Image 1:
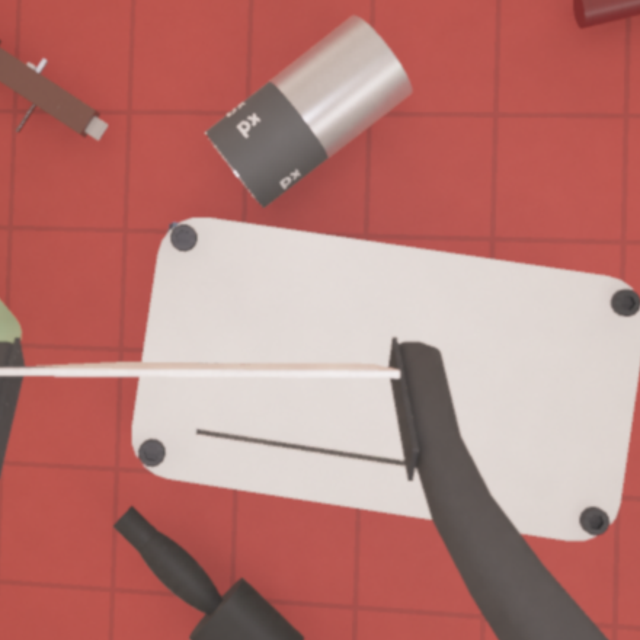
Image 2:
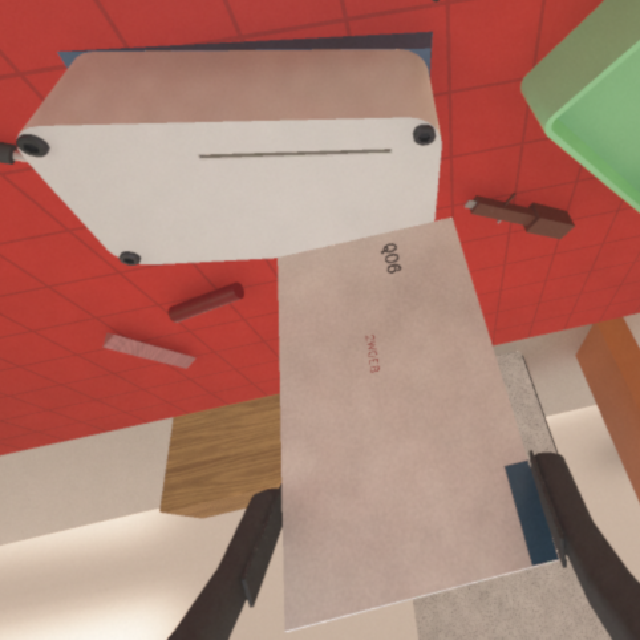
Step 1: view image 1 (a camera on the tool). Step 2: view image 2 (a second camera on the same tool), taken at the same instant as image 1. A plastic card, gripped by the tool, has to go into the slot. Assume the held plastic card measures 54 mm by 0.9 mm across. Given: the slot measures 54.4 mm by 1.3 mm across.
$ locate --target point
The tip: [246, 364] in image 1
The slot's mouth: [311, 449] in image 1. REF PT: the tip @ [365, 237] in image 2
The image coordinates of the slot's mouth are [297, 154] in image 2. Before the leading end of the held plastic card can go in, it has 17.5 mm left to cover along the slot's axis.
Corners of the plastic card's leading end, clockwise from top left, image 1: [130, 362], [366, 363], [366, 367], [130, 366]
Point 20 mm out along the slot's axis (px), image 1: [318, 464]
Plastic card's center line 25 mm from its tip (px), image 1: [234, 366]
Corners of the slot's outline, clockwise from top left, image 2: [202, 155], [387, 149], [387, 153], [204, 158]
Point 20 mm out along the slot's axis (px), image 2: [291, 204]
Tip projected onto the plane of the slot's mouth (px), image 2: [364, 196]
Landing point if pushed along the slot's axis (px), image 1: [245, 359]
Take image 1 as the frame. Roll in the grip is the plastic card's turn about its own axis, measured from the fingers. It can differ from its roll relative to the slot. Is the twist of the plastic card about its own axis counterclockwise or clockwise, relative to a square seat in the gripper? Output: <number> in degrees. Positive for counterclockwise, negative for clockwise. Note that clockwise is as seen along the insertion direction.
0
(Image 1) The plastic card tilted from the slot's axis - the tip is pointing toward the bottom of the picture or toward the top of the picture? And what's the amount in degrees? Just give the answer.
4° down
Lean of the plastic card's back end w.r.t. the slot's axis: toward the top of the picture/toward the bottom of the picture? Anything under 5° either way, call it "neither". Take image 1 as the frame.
neither
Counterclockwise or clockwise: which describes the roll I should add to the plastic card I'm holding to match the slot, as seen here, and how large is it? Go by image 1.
Clockwise, 9°.
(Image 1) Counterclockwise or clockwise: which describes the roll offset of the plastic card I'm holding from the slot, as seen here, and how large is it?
Counterclockwise, 9°.
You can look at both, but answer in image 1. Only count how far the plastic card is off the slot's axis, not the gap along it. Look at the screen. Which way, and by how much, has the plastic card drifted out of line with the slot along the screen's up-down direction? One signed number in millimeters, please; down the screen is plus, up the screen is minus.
-21.0 mm
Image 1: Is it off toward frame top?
Yes
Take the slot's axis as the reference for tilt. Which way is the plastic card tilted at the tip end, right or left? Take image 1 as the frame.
Right
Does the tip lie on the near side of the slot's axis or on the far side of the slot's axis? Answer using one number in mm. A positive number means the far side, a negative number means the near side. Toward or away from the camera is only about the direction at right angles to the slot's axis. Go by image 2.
15.6
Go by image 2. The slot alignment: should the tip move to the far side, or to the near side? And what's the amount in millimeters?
15.6 mm to the near side
